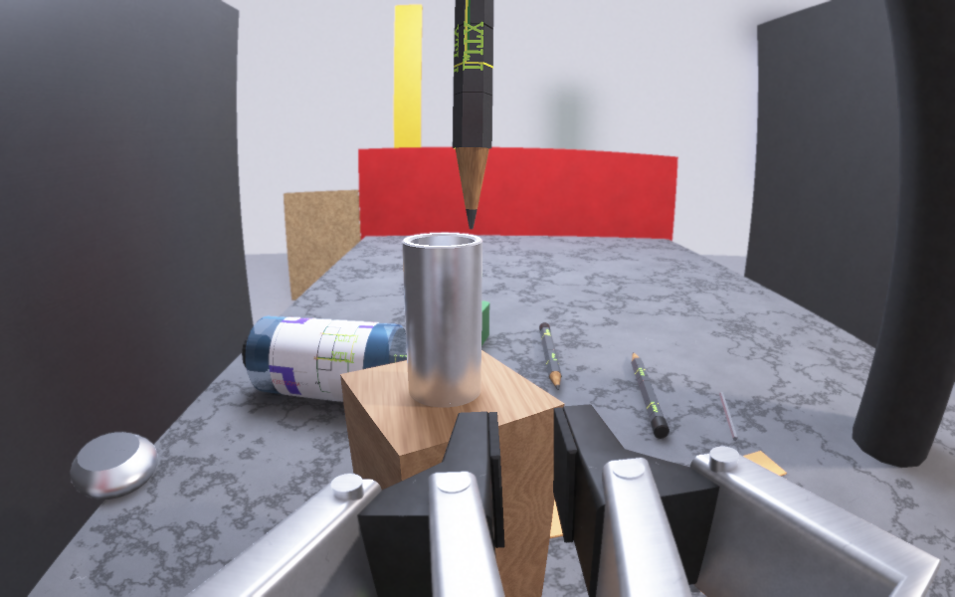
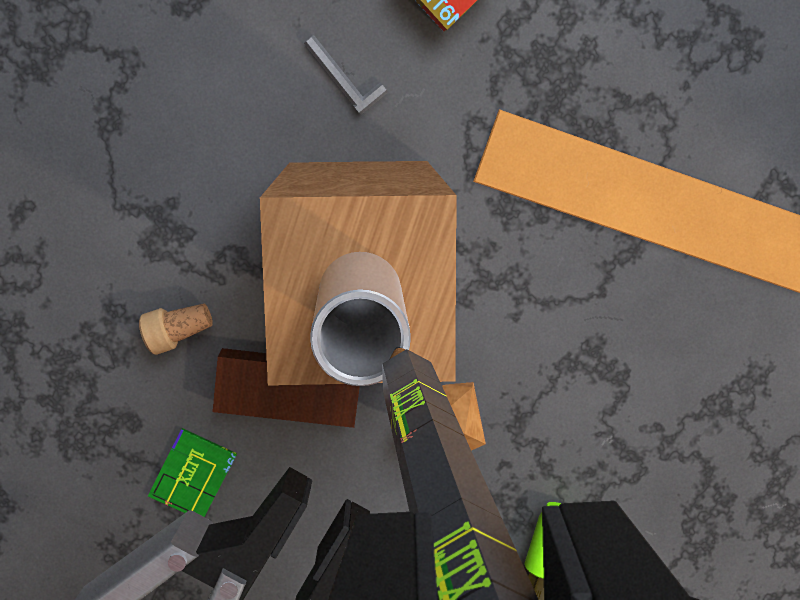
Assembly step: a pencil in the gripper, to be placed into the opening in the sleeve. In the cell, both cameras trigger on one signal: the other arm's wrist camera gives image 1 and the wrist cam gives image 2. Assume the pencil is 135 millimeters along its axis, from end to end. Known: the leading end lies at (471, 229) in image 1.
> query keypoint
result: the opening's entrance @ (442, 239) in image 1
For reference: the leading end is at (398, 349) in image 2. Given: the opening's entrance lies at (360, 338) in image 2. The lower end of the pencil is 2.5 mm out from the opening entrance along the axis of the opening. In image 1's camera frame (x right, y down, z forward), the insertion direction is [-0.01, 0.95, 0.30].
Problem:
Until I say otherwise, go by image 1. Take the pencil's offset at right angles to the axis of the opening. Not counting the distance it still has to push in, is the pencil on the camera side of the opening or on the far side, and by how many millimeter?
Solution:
On the far side, 2.3 mm.

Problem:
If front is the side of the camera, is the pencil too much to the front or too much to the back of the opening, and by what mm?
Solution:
Too much to the back, 2.3 mm.

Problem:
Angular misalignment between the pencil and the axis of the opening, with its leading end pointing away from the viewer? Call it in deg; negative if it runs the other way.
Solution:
-3

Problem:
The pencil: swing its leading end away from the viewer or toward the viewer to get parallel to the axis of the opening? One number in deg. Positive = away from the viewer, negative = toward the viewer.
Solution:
3

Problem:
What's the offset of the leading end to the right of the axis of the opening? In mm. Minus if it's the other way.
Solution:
8.0

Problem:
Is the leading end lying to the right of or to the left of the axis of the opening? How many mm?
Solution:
right, 8.0 mm
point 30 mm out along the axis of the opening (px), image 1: (442, 129)
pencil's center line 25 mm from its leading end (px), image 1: (472, 139)
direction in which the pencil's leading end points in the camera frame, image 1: [-0.01, 0.97, 0.24]
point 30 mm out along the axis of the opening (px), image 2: (360, 382)
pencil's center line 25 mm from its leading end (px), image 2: (408, 379)
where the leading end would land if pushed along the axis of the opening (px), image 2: (397, 345)
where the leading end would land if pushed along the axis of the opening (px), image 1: (471, 237)

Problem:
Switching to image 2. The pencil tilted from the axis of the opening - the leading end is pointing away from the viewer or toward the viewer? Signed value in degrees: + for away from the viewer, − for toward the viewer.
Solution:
3
